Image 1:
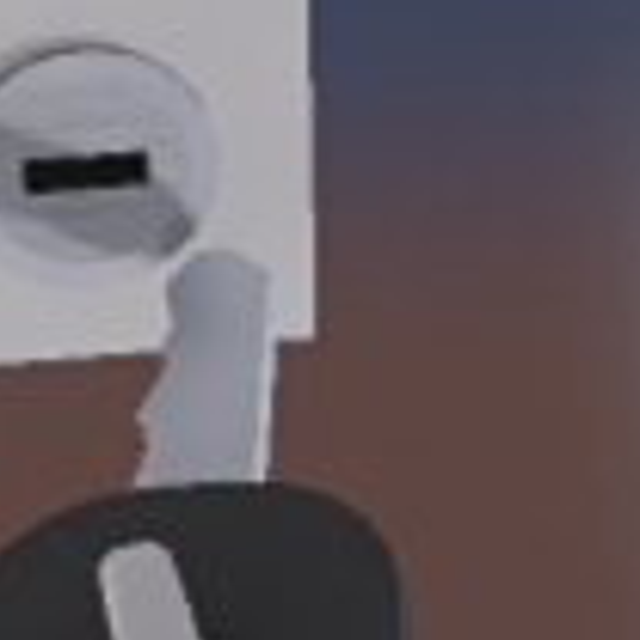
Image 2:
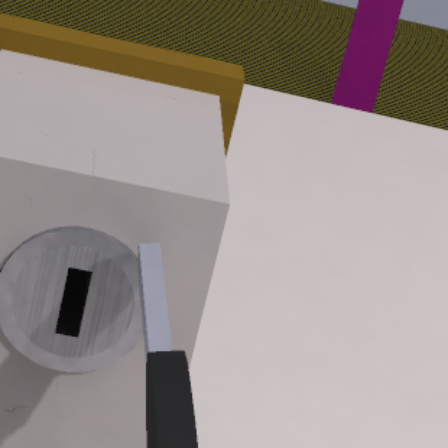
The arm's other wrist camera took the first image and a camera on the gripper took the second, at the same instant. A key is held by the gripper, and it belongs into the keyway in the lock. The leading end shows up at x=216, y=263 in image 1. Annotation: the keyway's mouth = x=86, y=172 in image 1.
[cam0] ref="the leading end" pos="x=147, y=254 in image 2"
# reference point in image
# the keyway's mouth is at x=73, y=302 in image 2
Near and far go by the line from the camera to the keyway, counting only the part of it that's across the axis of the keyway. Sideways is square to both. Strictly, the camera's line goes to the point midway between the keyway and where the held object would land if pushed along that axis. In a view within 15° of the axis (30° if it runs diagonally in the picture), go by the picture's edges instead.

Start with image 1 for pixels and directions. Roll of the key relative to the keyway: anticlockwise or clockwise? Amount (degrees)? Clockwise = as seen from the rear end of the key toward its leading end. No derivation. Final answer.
Anticlockwise, 12 degrees

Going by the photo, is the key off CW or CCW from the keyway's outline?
It's off 12° CCW.

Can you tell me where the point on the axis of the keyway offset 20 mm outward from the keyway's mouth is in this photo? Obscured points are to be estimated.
x=136, y=330

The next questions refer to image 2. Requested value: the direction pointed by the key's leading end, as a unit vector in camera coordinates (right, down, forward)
[-0.10, -0.61, 0.78]

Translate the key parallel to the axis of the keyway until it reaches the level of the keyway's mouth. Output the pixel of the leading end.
x=148, y=249

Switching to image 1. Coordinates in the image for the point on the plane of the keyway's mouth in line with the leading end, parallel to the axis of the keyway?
x=212, y=252

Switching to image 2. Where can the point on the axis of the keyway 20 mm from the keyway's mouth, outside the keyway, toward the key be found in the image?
x=59, y=386

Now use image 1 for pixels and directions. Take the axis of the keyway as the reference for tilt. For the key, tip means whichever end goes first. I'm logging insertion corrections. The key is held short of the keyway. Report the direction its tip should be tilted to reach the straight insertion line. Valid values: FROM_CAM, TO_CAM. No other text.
FROM_CAM

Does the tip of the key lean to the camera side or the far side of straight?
It leans to the camera side, by 4°.

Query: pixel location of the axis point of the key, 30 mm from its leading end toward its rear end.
x=184, y=582

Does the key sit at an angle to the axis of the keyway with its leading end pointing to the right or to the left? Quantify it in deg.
Right, 16 degrees

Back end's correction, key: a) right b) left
a

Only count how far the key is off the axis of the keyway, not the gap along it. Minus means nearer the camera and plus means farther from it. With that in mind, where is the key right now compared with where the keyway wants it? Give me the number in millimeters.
+9 mm

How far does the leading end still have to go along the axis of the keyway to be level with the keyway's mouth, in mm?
1 mm

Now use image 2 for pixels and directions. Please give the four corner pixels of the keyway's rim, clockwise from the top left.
x=68, y=267, x=92, y=271, x=78, y=337, x=54, y=333

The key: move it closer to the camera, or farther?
Farther

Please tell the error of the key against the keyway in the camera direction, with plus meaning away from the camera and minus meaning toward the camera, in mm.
-7 mm
